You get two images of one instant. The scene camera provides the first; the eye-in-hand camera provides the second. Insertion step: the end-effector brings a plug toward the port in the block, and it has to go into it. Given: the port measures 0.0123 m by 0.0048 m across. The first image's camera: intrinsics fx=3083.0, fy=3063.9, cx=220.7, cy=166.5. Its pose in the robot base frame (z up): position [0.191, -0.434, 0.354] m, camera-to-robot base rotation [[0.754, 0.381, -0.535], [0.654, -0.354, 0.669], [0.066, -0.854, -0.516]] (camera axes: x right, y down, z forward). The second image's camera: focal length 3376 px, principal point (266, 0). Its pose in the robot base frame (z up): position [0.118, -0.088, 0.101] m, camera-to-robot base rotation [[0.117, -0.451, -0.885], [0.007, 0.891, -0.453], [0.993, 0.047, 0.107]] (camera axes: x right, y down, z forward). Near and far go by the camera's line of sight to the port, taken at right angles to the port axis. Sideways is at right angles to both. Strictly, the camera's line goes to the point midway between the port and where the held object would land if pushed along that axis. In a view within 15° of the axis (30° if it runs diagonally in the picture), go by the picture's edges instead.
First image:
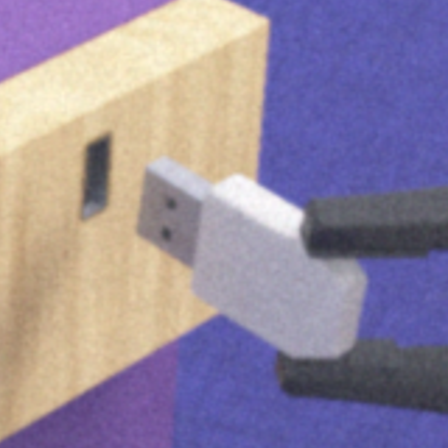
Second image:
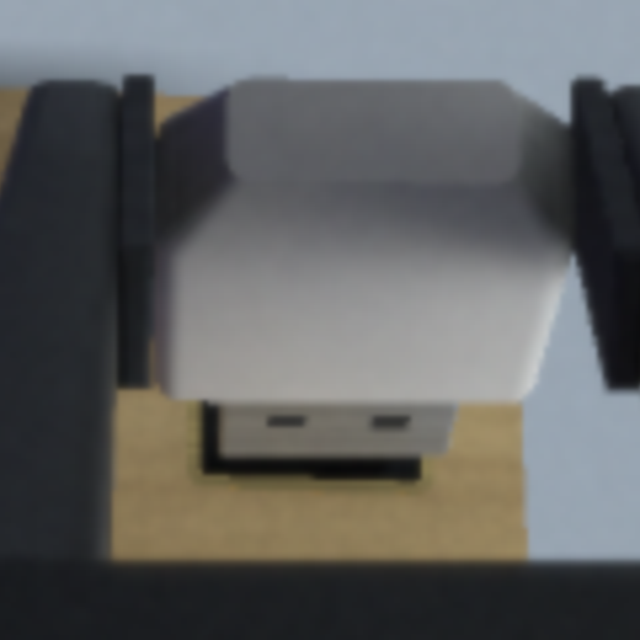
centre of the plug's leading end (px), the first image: (149, 194)
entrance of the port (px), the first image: (96, 176)
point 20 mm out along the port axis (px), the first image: (201, 231)
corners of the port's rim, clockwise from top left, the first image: (86, 145), (109, 134), (105, 206), (83, 218)
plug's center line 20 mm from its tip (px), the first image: (256, 260)
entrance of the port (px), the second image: (310, 437)
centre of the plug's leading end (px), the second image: (332, 417)
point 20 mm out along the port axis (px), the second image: (362, 303)
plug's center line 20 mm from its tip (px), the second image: (352, 276)
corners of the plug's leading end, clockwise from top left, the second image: (218, 376), (444, 377), (447, 458), (218, 457)
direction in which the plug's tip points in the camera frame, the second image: [-0.03, 0.44, 0.90]
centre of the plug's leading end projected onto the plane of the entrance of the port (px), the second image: (311, 470)
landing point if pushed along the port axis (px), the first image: (105, 171)
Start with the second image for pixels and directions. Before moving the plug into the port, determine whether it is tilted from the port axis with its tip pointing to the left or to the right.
right
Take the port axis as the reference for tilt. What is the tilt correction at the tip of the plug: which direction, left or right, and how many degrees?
Left, 4°
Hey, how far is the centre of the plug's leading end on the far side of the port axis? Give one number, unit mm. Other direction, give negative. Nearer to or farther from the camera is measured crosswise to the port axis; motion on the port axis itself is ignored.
-2
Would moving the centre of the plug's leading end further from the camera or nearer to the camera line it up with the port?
further
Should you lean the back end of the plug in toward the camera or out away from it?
away
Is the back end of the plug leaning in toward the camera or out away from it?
toward
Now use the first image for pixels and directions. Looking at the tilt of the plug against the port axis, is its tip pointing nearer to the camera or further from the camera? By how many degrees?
4 degrees nearer
